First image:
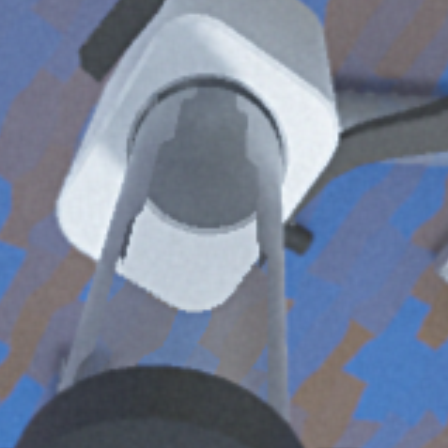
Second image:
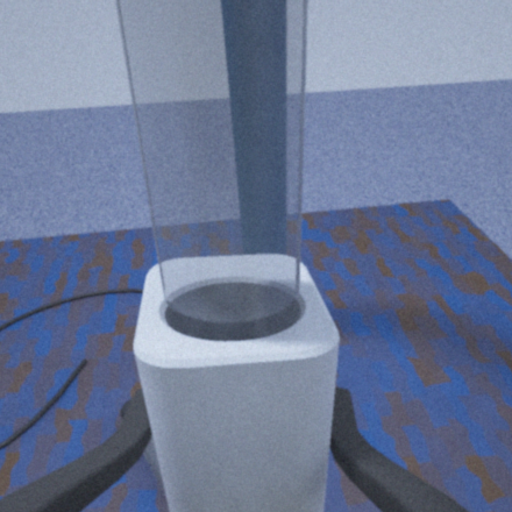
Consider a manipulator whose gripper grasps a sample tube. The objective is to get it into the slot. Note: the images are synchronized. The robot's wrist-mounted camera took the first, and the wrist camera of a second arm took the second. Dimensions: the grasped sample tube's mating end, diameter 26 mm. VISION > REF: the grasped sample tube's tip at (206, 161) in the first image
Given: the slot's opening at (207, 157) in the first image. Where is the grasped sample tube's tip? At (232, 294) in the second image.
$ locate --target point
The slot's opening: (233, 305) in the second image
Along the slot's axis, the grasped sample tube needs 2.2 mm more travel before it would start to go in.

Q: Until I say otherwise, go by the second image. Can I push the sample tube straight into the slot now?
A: Yes. It's lined up and straight, so guide it straight in.
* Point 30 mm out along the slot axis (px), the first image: (198, 220)
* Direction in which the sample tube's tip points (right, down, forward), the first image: [0.04, -0.58, 0.82]
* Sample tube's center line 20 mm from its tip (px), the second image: (225, 182)
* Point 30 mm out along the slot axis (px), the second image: (221, 128)
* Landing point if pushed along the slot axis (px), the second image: (233, 305)
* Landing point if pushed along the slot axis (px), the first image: (207, 157)
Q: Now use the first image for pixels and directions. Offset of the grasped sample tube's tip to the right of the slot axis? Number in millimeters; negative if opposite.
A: 0.0
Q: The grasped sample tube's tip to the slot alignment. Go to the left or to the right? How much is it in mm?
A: 0.0 mm
